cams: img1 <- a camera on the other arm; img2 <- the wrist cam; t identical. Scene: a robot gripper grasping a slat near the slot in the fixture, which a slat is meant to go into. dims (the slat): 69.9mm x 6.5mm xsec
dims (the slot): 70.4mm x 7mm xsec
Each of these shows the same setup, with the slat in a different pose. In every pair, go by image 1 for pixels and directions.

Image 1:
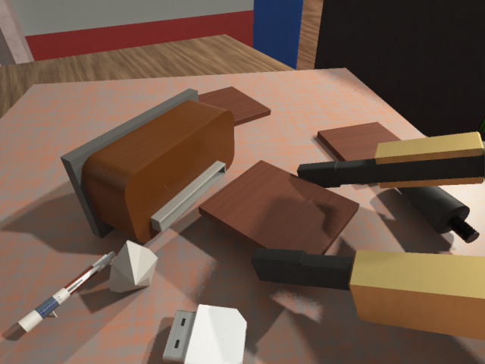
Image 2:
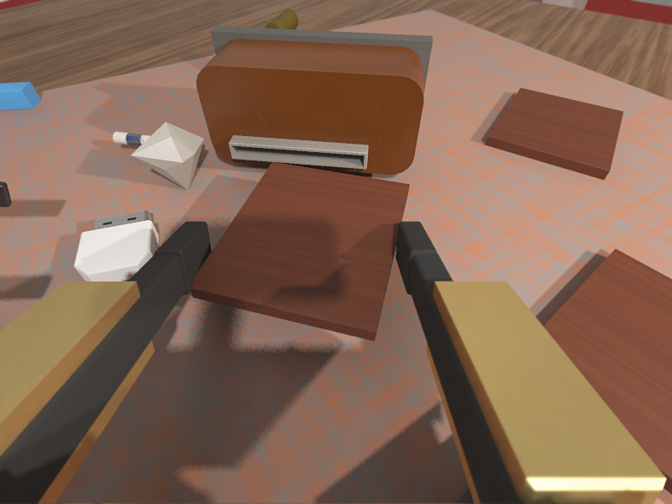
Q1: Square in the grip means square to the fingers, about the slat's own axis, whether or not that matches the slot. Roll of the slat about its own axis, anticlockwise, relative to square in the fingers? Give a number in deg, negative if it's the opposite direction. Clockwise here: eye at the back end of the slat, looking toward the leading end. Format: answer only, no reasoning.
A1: 0
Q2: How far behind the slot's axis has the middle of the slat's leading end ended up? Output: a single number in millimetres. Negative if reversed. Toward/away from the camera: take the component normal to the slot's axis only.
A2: 17.3
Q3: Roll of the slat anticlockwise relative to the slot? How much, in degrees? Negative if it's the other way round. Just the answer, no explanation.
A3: 0
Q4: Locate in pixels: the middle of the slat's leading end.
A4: (232, 184)
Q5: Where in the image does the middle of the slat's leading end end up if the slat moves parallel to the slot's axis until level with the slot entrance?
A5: (216, 178)
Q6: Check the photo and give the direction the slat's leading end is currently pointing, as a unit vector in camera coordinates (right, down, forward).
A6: [-0.78, -0.39, 0.49]

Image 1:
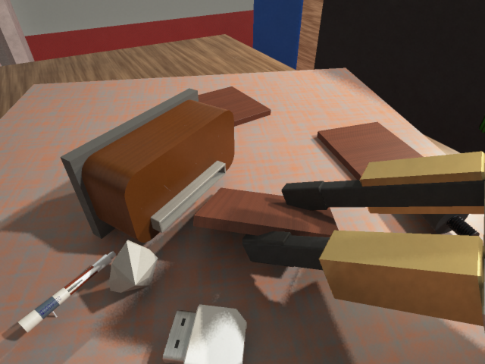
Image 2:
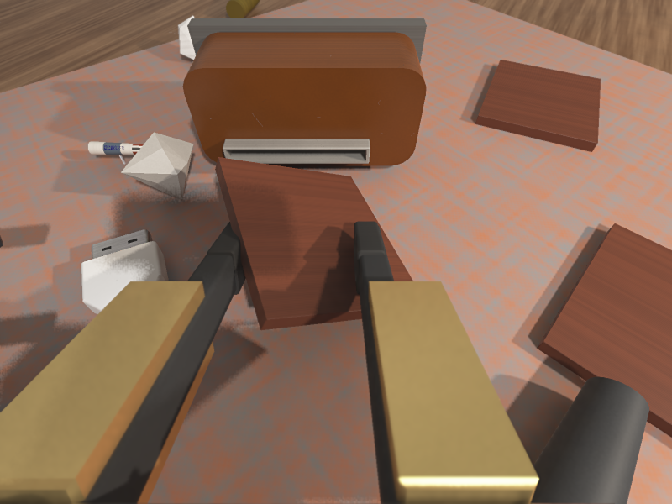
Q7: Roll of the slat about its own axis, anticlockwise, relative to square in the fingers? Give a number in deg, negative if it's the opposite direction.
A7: -26
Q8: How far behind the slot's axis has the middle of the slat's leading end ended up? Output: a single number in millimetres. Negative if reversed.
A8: -1.8
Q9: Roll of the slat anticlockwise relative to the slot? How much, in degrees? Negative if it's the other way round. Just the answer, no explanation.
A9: -26
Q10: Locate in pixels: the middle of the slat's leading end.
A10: (208, 203)
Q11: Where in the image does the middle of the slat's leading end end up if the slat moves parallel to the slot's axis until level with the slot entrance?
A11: (194, 197)
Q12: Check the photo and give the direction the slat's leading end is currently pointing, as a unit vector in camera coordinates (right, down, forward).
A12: [-0.98, -0.13, 0.13]

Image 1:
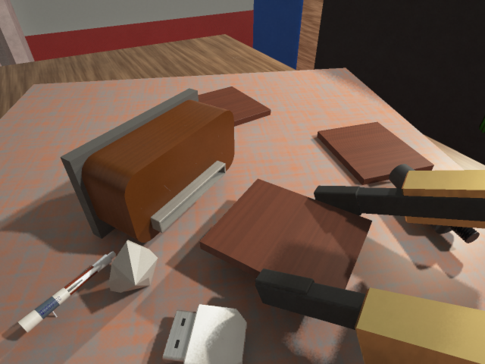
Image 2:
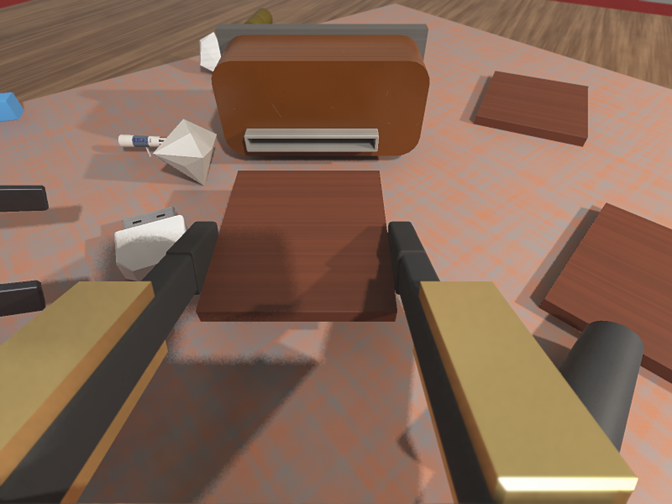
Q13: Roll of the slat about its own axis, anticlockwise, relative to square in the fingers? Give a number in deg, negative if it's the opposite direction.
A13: 0
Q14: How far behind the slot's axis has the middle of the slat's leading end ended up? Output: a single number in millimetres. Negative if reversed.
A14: 0.0
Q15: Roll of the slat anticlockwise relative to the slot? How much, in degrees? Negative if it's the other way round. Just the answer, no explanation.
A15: 0
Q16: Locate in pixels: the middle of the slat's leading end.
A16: (231, 209)
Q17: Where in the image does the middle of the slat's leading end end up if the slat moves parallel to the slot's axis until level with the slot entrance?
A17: (196, 194)
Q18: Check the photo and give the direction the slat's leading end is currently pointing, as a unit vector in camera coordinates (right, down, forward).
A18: [-0.85, -0.32, 0.41]
